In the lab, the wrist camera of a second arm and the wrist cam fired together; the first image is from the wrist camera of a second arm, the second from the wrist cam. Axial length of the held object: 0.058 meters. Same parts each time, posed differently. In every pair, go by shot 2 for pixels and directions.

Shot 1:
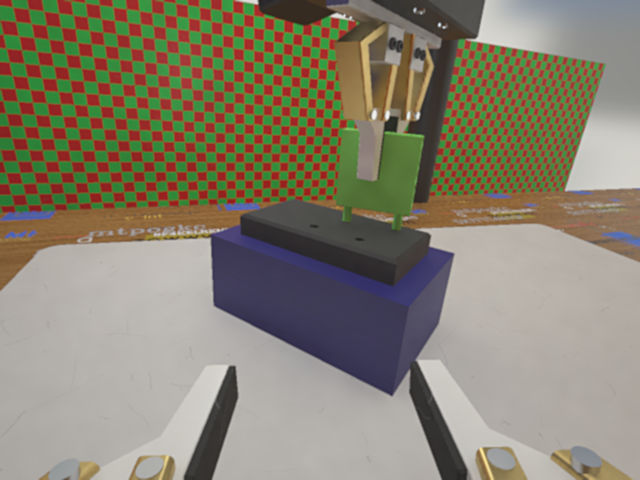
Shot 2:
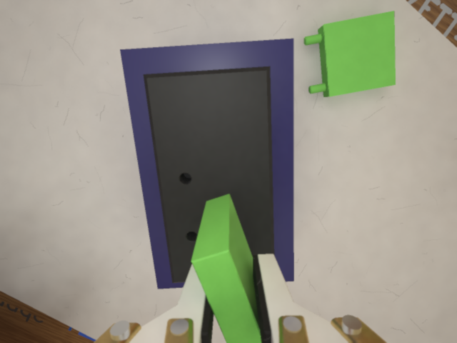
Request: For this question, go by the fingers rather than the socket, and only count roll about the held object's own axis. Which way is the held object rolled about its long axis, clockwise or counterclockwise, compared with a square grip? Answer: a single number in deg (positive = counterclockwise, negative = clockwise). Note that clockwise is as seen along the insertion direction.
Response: 17.5

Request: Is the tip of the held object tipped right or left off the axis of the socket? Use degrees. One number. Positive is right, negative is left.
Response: 0.0

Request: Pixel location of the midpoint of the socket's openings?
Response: x=188, y=208

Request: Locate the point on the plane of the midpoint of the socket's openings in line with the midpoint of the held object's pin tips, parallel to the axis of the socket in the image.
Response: x=233, y=227

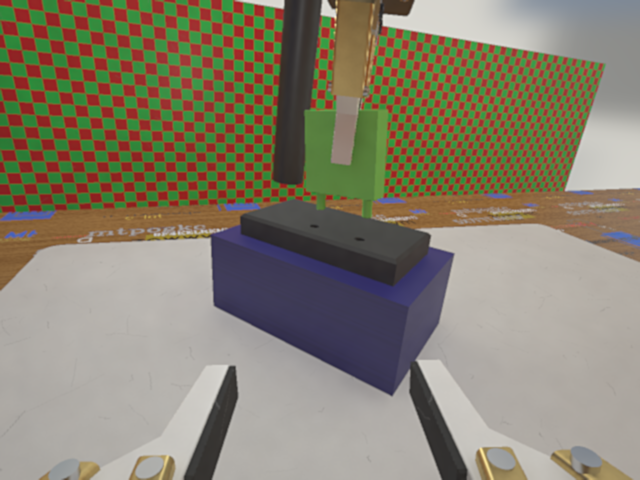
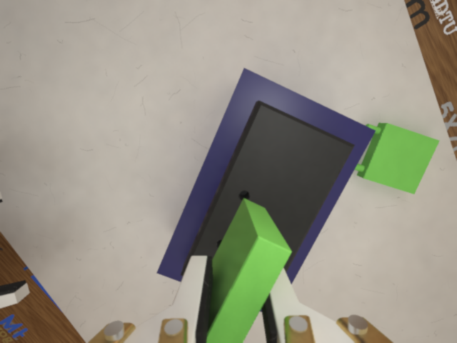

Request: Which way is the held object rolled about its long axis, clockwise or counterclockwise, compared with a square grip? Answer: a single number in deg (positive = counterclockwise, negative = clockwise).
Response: -27.6

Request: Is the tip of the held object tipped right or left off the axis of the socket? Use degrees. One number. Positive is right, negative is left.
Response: -1.7

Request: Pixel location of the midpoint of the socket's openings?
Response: x=232, y=220

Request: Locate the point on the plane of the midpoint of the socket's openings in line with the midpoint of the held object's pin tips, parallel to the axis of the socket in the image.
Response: x=231, y=225
